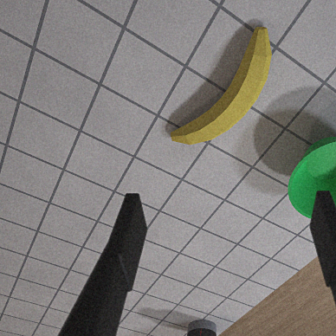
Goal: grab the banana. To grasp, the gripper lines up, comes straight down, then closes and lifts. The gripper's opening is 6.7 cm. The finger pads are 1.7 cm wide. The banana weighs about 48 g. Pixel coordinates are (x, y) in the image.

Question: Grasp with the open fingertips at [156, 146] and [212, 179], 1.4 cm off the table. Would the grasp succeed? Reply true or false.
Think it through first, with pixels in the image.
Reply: Way in: clear.
Between the pads: nothing. They close 1.0 cm to the side of it.
Answer: false
